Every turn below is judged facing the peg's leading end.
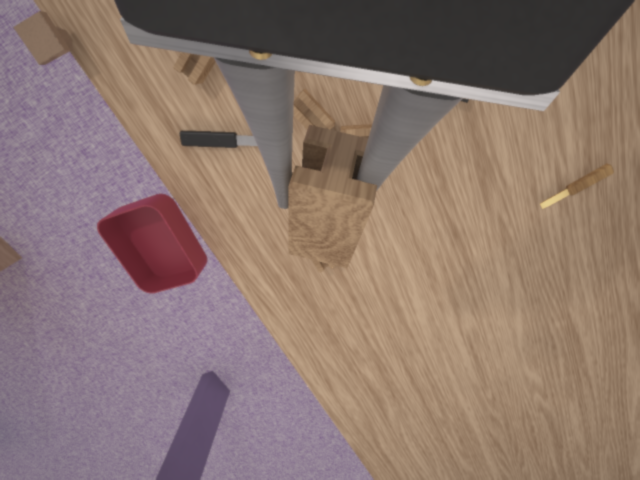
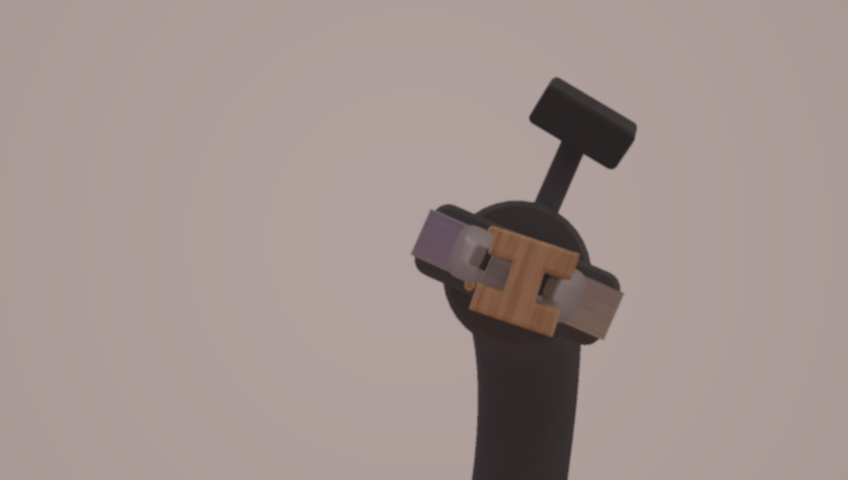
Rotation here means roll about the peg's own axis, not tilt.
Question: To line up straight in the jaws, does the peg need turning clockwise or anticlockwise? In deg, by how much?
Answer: Clockwise, 5°
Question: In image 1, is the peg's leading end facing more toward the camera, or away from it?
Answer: Away
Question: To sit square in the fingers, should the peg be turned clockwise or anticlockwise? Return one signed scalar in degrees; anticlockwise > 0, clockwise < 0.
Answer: -5
